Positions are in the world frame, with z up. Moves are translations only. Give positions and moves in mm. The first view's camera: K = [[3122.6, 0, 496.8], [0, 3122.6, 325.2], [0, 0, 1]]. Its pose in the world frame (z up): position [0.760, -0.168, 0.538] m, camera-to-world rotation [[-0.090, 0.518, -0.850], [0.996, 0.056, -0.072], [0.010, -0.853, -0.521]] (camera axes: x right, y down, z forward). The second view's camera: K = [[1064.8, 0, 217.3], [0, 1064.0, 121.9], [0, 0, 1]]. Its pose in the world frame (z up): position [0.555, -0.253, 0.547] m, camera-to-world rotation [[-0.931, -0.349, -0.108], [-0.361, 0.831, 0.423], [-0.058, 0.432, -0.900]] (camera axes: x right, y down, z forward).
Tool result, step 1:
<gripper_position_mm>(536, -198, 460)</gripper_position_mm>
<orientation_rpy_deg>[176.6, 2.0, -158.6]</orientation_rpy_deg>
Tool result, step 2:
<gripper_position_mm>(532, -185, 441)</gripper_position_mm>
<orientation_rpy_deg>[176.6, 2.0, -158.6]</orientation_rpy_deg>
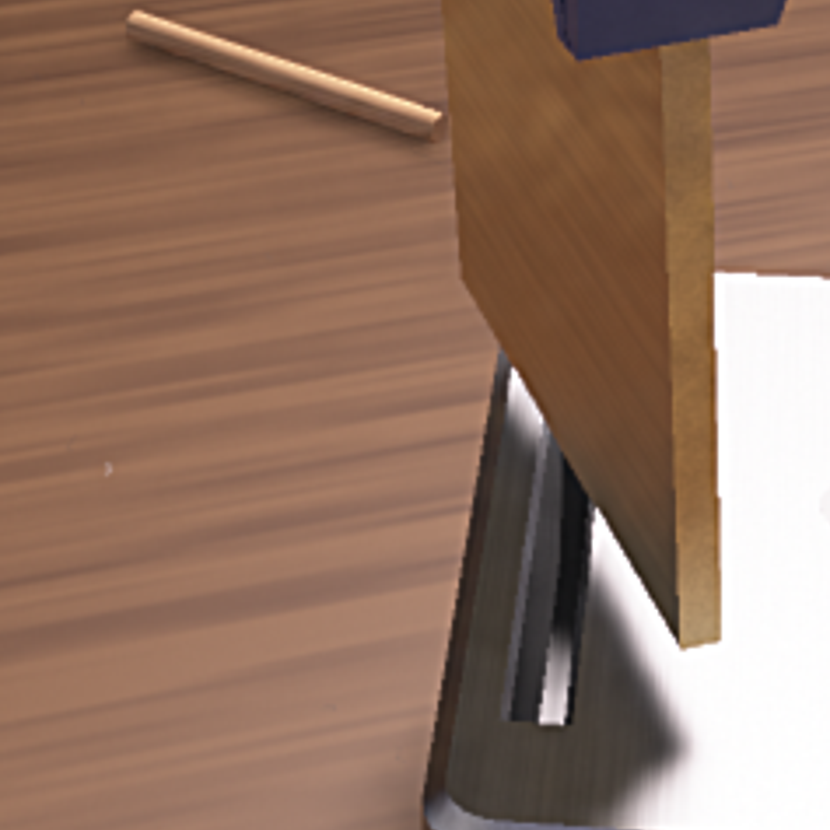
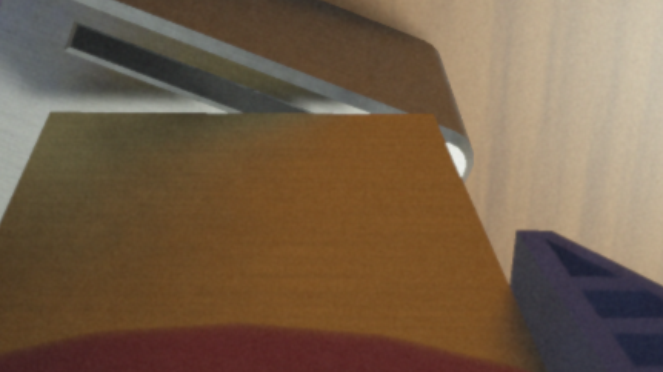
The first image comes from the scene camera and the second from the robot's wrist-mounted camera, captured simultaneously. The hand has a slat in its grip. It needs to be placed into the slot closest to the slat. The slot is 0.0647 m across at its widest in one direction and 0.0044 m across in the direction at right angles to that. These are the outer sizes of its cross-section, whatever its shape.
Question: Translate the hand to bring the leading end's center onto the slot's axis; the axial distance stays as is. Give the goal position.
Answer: (531, -186, 441)

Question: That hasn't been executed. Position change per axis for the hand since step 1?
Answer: (-4, 13, -19)

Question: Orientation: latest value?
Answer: [176.6, 2.0, -158.6]
